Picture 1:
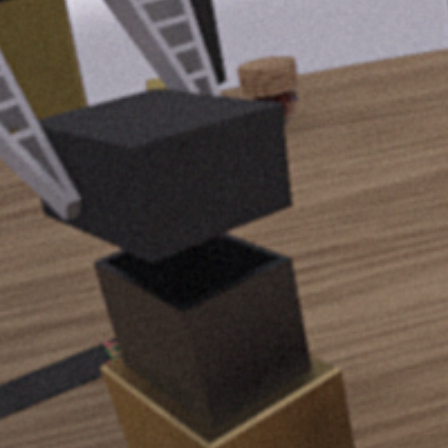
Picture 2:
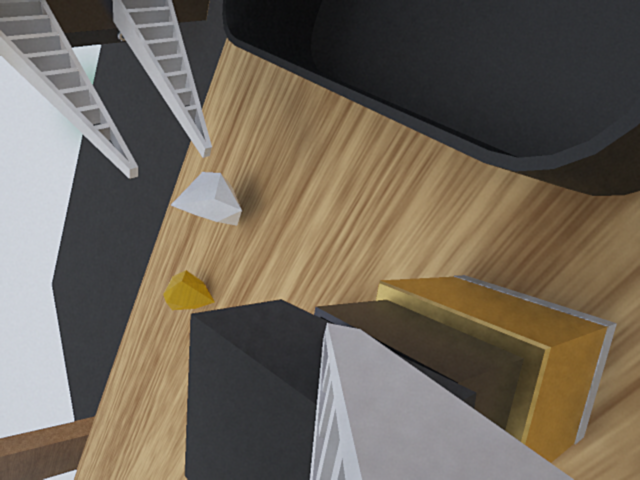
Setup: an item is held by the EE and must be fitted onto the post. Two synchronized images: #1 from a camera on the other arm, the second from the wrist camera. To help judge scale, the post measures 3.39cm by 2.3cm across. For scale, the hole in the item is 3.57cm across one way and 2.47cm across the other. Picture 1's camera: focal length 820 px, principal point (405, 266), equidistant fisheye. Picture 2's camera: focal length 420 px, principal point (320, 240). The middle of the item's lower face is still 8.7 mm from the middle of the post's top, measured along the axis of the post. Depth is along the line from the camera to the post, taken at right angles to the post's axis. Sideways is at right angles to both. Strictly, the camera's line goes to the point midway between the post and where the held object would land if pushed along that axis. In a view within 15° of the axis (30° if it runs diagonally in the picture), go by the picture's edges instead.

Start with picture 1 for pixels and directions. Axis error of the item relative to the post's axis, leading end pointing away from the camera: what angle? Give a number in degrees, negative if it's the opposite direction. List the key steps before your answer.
If it were straight, the item would be seen about 70° from end-on
It's seen about 72° from end-on
Its rear end leans 72 - 70 = 2° away from the camera, so its leading end points toward the camera
Answer: -2
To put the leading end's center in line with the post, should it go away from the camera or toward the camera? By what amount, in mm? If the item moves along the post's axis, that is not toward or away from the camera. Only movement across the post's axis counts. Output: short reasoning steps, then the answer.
Picture 1: leading end at (160, 211), post at (186, 259)
Picture 2: leading end at (348, 421), post at (363, 396)
Let g be the gap along the axis, d the offset away from picture 1's camera, and s the offset to the right in picture 1
s ≈ -2.6 mm
In picture 1 it looks 9.7 mm out along the axis: 0.92 g + 0.4 d = 9.7
In picture 2 it looks 2.8 mm across the axis (down is positive): 0.92 d + 0.4 s = 2.8
Solving: g = 8.7 mm, d = 4.2 mm
Answer: 4.2 mm toward
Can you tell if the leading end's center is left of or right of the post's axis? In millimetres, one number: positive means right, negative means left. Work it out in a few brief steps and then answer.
Leading end at (160, 211), post at (186, 259)
Gap along the axis ≈ 8.7 mm
Pushed straight on, it lands at (170, 254)
Its miss has a component of 13.8 px left
Scale that way ≈ 5.38 px/mm
Offset = 13.8 / 5.38 = 2.6 mm
Answer: -2.6
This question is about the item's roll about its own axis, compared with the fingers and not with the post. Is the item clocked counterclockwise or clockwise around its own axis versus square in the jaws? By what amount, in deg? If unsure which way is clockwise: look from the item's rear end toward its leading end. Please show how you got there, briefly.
Across its leading end, its midline runs from (91, 237) to (224, 188)
Square in the fingers, that would run from (88, 235) to (227, 189)
So it's rolled about 5° counterclockwise
Answer: 5° counterclockwise
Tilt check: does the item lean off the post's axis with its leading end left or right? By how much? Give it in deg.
4° left
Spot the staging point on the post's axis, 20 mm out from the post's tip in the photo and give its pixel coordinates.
(163, 156)
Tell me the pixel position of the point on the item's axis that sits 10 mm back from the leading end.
(152, 158)
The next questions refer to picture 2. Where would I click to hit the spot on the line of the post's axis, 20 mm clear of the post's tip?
(274, 425)
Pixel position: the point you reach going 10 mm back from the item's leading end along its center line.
(300, 443)
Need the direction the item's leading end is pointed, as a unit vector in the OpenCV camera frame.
[0.76, -0.04, 0.65]
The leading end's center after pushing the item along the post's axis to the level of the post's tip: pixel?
(383, 408)
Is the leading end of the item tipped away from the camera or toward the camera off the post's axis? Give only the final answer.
Toward
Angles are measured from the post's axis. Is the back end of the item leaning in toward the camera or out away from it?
away
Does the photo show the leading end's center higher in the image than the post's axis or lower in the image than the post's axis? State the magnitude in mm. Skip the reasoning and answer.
2.9 mm lower
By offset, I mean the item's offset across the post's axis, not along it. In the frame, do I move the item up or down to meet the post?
up
